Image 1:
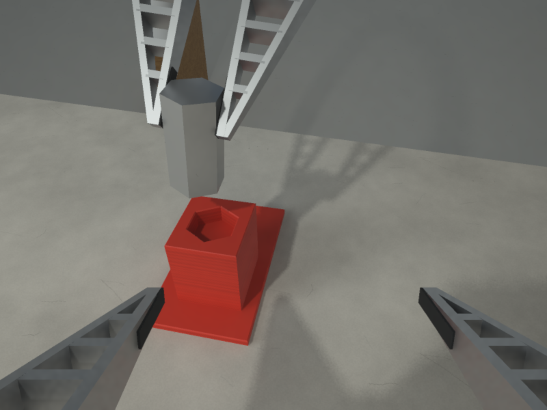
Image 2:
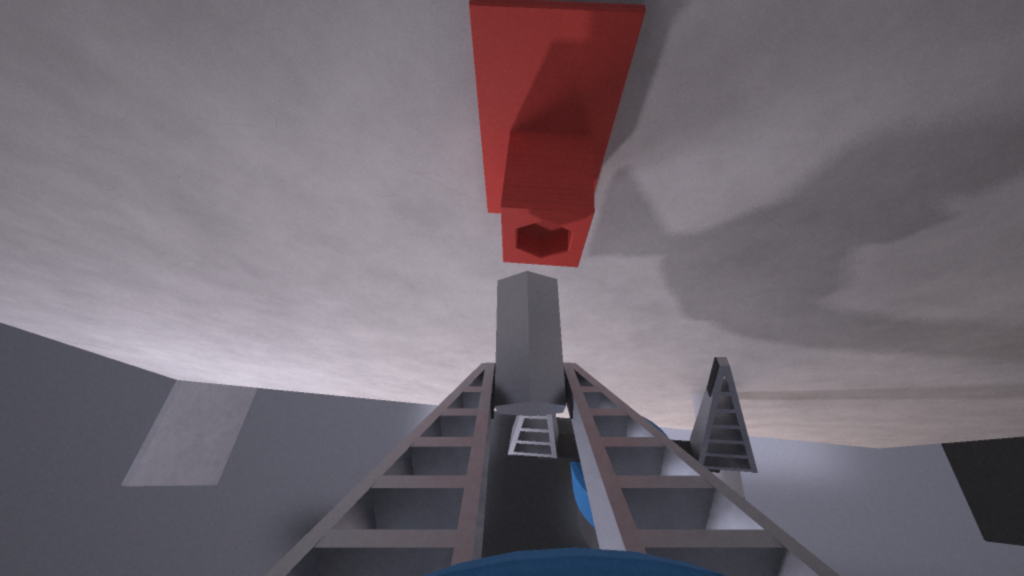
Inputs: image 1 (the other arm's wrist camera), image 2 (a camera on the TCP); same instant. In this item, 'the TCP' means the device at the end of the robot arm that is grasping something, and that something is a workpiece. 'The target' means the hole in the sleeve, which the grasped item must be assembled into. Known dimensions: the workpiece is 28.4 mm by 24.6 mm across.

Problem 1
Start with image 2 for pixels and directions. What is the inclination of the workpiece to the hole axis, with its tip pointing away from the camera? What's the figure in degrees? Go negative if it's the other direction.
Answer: 0.2

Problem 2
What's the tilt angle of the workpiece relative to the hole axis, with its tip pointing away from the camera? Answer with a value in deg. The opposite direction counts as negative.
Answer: 0.2

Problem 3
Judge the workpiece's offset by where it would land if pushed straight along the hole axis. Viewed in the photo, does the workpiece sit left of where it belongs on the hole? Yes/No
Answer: Yes

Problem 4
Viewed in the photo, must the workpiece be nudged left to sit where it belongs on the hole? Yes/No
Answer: No

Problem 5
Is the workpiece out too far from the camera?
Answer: No

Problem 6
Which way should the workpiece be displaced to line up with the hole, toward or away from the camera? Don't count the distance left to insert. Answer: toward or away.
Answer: away

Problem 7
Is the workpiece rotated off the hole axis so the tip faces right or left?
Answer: left

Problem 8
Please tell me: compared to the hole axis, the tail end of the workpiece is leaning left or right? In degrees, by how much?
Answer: right, 4.8°

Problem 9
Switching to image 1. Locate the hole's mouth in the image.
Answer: x=212, y=223

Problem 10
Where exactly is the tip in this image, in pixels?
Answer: x=197, y=181

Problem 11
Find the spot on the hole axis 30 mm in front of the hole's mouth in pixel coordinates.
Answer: x=206, y=179

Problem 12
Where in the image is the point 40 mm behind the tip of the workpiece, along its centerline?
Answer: x=193, y=111

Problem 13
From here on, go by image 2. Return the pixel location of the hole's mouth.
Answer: x=543, y=240

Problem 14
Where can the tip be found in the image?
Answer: x=527, y=288

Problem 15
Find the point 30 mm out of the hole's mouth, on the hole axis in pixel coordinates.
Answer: x=540, y=297

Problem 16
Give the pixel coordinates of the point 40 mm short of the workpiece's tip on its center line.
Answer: x=529, y=381

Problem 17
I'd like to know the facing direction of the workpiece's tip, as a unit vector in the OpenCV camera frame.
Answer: [0.00, -0.88, 0.48]

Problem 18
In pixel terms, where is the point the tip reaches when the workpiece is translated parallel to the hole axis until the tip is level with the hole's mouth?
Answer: x=531, y=237

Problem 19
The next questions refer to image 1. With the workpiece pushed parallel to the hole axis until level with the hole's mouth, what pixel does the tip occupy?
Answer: x=203, y=219

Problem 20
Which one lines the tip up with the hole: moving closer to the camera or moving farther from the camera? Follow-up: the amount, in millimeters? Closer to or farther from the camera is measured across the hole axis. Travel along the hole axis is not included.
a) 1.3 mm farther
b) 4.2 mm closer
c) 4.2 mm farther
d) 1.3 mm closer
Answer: b

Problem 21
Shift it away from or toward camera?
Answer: Toward
